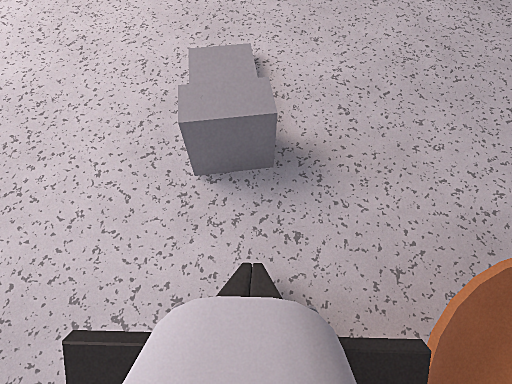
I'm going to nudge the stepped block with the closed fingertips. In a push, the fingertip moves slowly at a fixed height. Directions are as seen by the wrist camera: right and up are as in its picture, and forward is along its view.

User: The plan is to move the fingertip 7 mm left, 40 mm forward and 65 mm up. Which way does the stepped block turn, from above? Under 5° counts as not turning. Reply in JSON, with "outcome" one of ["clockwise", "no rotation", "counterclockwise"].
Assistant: {"outcome": "no rotation"}
